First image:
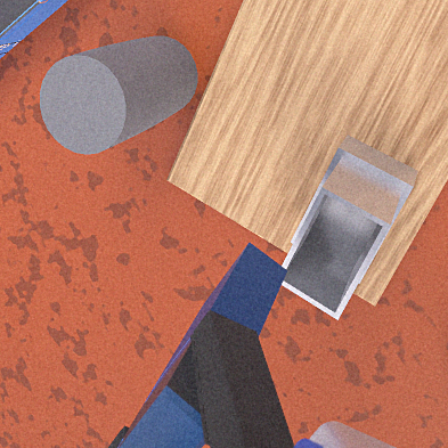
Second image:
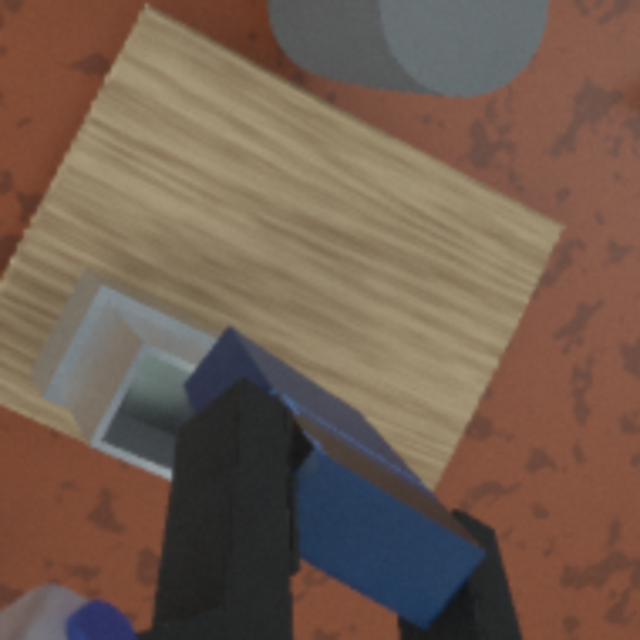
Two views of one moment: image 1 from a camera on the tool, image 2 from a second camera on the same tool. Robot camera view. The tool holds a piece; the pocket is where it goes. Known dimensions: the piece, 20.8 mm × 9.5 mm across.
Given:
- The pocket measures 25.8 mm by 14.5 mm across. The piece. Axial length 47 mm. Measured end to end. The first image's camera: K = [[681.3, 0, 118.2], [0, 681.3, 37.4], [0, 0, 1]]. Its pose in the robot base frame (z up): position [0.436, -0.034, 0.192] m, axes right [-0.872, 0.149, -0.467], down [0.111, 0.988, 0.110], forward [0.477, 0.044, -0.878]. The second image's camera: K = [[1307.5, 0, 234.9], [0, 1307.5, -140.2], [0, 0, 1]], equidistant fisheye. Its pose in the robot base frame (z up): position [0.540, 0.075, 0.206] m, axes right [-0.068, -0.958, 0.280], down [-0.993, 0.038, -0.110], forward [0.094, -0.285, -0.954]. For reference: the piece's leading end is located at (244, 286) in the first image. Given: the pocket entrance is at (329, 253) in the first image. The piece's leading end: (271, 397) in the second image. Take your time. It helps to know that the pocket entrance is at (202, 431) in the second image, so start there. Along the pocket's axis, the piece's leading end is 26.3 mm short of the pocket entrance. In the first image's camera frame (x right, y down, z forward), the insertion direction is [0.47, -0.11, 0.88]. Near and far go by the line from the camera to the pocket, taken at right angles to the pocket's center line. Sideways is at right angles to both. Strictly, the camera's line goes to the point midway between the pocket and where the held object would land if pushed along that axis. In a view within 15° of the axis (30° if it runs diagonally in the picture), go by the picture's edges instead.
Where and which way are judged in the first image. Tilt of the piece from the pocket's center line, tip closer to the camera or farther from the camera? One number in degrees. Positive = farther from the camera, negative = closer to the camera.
-5
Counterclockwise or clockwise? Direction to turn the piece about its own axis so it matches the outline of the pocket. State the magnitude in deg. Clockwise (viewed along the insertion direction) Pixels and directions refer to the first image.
9° counterclockwise
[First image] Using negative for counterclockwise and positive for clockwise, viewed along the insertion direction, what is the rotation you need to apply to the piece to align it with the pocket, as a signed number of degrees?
-9°
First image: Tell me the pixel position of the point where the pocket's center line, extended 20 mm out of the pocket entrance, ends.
(311, 289)
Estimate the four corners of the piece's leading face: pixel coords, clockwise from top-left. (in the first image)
(252, 245), (282, 268), (238, 325), (209, 302)
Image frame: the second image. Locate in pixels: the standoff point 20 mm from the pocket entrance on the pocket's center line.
(242, 477)
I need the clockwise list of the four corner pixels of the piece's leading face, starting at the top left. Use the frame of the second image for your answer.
(229, 333), (348, 412), (312, 459), (192, 381)
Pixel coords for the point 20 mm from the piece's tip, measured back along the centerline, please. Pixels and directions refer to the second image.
(307, 450)
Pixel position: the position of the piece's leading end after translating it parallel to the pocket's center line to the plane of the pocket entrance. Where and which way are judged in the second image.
(214, 346)
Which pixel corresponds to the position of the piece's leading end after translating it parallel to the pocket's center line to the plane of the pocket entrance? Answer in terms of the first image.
(276, 241)
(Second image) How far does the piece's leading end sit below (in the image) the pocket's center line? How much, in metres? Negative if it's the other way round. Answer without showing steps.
-0.0128
